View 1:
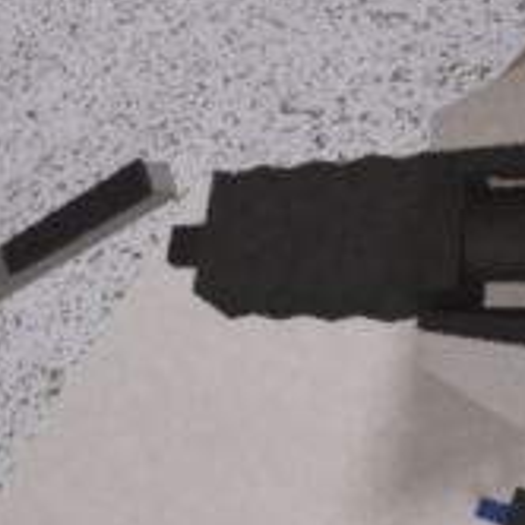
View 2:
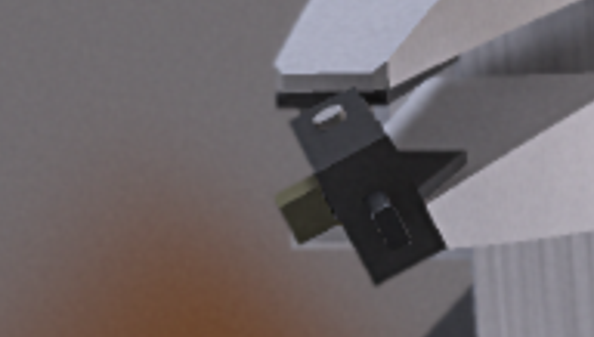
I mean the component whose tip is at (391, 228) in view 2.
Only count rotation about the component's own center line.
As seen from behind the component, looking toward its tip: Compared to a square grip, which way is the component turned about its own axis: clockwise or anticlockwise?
Clockwise
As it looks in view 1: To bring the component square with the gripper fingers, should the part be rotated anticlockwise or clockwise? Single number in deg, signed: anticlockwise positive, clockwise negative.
22
